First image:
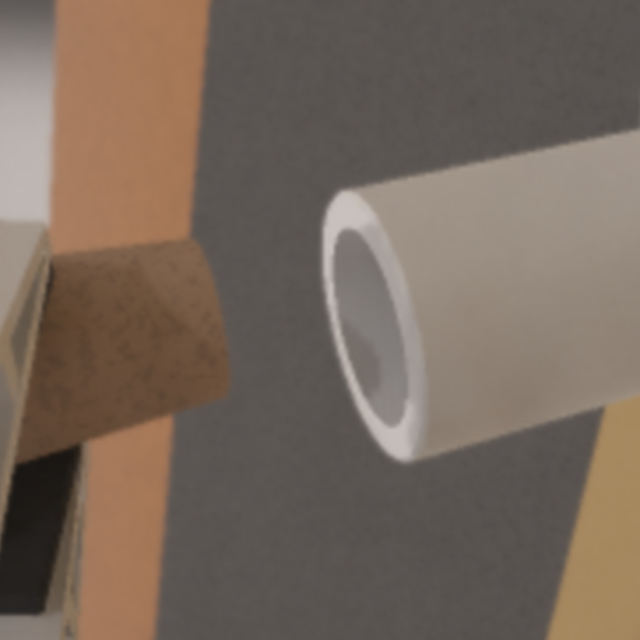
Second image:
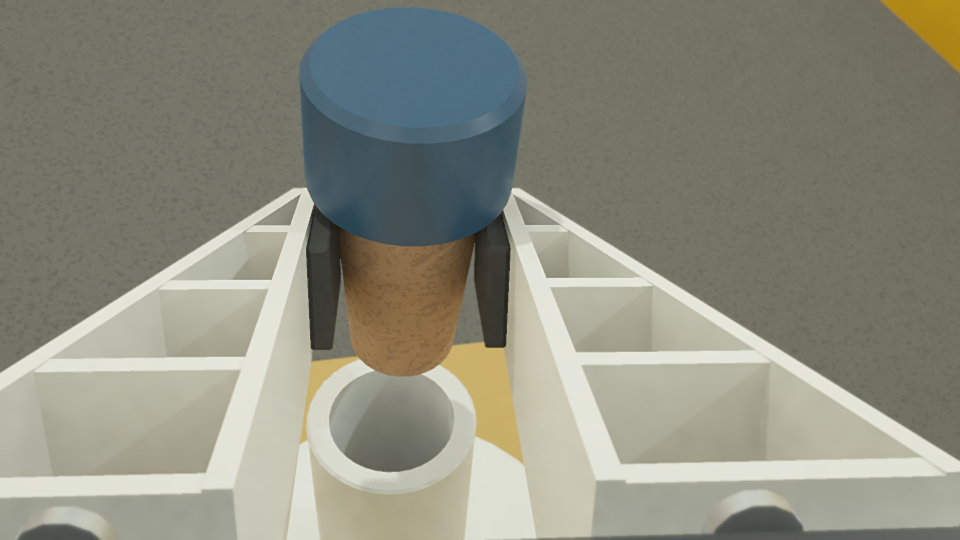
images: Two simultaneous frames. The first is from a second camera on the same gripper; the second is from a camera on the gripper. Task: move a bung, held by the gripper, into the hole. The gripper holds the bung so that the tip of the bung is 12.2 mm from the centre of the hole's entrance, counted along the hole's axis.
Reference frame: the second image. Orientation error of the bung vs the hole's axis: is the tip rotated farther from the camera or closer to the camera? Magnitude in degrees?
0°
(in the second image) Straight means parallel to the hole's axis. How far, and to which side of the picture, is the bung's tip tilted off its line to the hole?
2° to the left
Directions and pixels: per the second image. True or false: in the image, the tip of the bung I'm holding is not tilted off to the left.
False
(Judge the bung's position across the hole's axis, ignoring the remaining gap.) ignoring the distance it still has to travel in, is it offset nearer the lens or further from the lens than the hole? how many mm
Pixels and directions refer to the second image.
further from the lens, 3.9 mm
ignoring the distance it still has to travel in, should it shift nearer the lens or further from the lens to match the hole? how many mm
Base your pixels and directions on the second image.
nearer the lens, 3.9 mm
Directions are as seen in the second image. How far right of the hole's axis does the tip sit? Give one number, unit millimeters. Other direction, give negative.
1.3
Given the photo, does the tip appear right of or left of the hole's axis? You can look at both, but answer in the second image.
right
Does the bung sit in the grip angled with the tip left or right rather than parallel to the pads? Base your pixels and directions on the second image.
left
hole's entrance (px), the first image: (367, 327)
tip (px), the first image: (206, 318)
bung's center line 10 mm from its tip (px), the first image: (79, 345)
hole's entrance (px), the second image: (392, 418)
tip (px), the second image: (402, 335)
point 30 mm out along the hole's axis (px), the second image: (390, 259)
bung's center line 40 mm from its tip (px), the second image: (414, 69)
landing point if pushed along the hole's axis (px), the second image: (401, 394)
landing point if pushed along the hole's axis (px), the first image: (351, 284)
